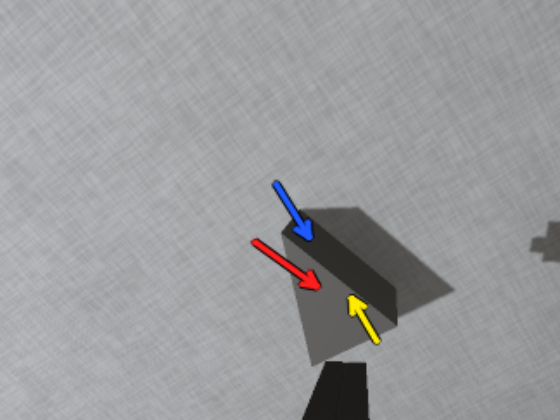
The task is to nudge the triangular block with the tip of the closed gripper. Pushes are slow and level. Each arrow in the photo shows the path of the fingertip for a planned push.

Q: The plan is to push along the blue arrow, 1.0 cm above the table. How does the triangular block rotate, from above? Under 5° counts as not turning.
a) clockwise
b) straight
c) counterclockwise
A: b
